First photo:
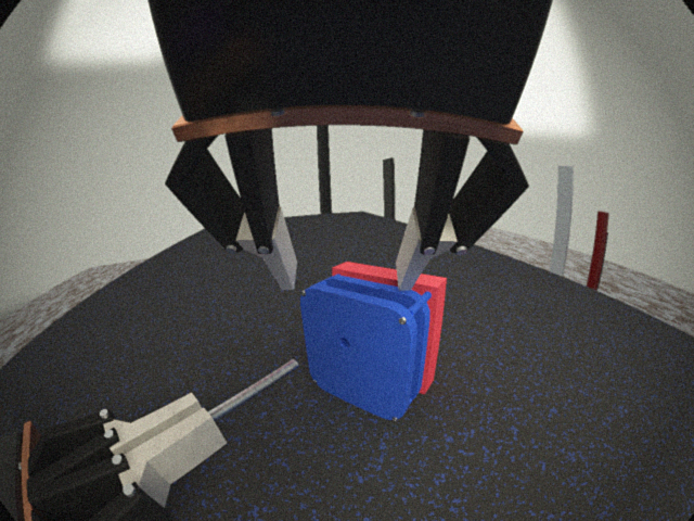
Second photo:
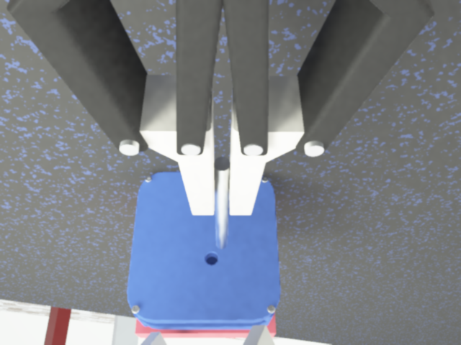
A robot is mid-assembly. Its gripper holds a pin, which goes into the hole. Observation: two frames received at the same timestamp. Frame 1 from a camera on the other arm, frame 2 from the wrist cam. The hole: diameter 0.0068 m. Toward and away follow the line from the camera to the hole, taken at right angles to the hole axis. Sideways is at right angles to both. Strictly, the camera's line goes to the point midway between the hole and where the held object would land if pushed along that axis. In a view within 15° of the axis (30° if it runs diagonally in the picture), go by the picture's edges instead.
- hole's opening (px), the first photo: (344, 343)
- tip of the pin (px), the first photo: (295, 363)
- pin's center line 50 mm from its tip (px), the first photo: (216, 413)
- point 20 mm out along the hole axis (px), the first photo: (323, 359)
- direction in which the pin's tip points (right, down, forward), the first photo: [0.58, -0.25, 0.77]
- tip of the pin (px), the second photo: (221, 243)
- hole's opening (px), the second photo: (211, 258)
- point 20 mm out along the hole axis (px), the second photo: (210, 245)
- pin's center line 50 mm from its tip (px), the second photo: (221, 195)
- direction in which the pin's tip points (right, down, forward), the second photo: [-0.02, 0.49, 0.87]
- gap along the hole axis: 36.2 mm
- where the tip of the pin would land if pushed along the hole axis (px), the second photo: (221, 266)
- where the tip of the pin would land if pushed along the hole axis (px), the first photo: (337, 334)
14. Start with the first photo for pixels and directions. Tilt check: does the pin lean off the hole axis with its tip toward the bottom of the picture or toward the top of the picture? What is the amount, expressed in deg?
0 degrees
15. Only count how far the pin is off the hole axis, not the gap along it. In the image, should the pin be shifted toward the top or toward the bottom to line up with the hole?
Toward the bottom
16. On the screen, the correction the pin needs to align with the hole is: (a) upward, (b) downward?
(b) downward
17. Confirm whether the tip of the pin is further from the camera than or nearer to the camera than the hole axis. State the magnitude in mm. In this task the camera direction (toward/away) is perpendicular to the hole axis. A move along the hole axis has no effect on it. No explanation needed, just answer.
further, 0.5 mm
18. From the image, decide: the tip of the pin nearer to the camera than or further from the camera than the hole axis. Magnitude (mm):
further, 0.5 mm
